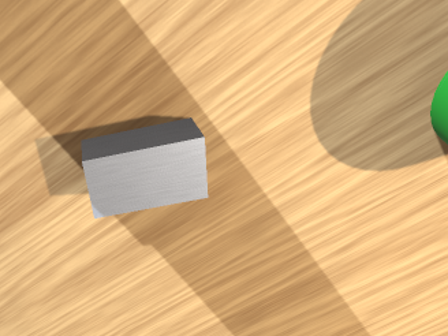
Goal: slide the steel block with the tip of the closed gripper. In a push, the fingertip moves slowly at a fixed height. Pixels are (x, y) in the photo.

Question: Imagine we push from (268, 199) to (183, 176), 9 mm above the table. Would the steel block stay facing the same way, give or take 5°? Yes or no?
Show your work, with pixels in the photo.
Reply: In the photo, it goes mostly left.
The center of mass is at (142, 168). Projected to the push's height, it's at (141, 163).
The push's line passes through the center of mass.
Pushing left, through the center of mass, slides it with almost no turn.
Answer: Yes
